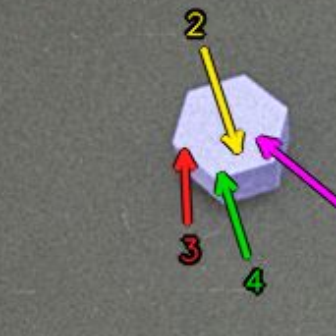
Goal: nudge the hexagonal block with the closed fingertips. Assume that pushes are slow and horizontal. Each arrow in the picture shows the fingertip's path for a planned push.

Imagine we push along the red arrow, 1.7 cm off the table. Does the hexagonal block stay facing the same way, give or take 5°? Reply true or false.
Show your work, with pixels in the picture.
The push goes from (187, 222) to (184, 152).
In the picture, it goes mostly up.
The center of mass is at (233, 140).
The push's line passes left of the center of mass.
Pushing up, left of the center of mass, turns it clockwise.
Answer: false
